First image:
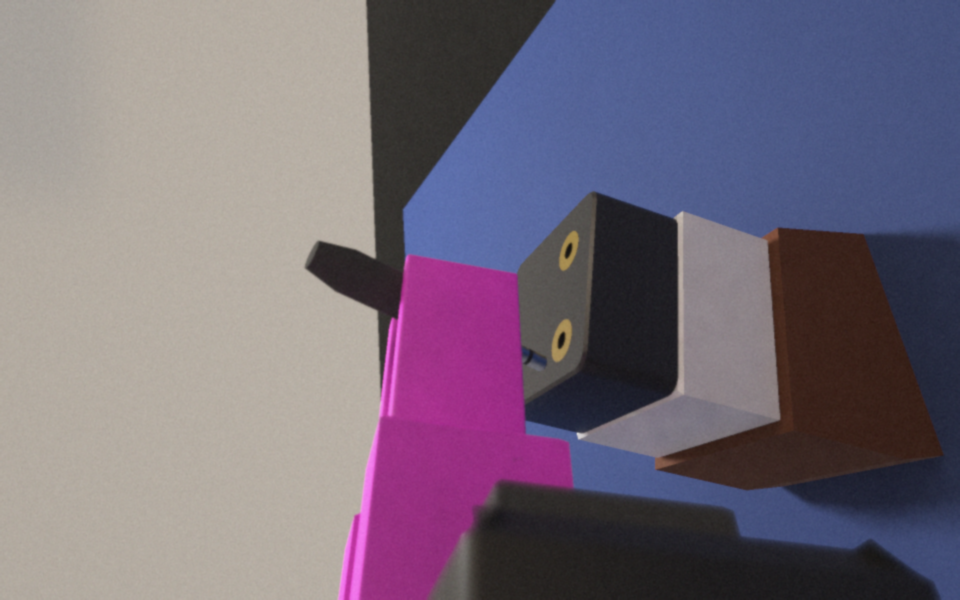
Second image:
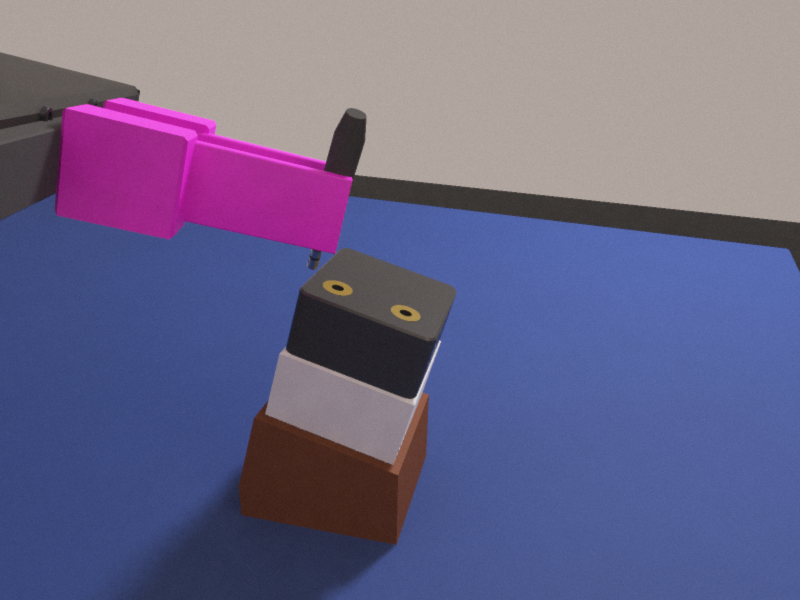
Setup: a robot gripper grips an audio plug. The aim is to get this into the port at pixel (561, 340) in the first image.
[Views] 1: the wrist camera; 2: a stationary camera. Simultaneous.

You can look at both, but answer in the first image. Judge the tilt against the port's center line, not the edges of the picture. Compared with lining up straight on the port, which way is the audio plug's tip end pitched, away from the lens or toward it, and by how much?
Away from the lens, 8.6°
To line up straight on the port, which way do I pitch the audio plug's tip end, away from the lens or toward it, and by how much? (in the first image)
Toward the lens, 8.6°
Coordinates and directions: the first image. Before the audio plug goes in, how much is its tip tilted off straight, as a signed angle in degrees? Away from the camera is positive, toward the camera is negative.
+8.6°
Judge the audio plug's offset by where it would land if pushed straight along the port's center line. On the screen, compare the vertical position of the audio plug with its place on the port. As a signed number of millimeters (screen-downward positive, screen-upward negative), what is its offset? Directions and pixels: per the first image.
+6.2 mm
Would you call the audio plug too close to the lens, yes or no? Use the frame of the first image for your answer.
Yes
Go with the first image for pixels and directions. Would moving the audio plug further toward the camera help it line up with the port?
No
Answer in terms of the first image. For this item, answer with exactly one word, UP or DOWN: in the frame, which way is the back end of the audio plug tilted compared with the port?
UP
